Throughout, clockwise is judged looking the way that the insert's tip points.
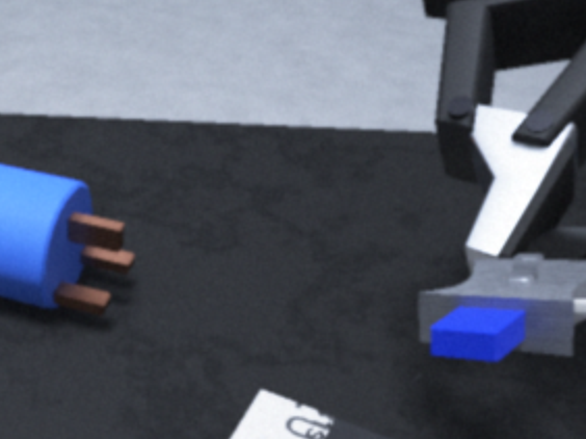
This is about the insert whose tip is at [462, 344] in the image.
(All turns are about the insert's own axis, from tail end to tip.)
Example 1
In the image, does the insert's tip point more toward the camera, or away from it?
toward
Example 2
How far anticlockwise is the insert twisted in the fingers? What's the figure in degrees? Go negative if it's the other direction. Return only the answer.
-16
